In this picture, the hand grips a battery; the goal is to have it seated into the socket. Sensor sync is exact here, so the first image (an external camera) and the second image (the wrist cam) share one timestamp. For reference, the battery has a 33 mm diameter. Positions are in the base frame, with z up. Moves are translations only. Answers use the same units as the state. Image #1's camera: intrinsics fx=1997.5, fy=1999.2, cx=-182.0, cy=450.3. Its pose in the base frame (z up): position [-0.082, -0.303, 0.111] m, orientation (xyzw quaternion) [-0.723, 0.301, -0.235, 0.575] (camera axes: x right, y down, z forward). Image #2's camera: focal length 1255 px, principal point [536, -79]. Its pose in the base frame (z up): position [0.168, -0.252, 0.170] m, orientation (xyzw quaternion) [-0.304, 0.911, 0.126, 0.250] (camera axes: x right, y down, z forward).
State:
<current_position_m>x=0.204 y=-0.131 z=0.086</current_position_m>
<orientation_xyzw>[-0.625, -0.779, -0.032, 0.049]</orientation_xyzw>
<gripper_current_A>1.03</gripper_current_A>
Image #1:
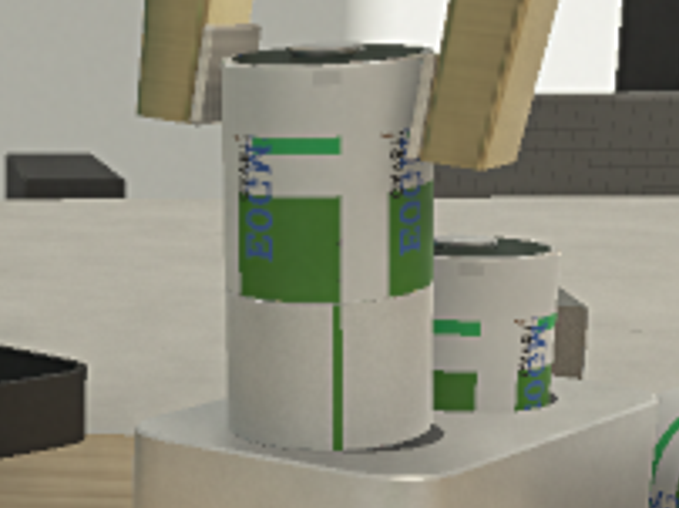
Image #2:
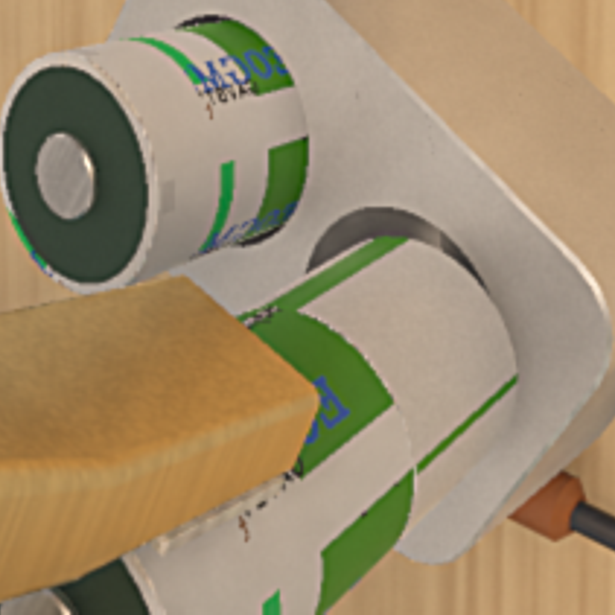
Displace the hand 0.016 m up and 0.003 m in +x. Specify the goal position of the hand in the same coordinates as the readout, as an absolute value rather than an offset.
x=0.207 y=-0.131 z=0.102
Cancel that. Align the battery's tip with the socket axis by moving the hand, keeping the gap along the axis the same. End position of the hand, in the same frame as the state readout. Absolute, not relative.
x=0.208 y=-0.130 z=0.086
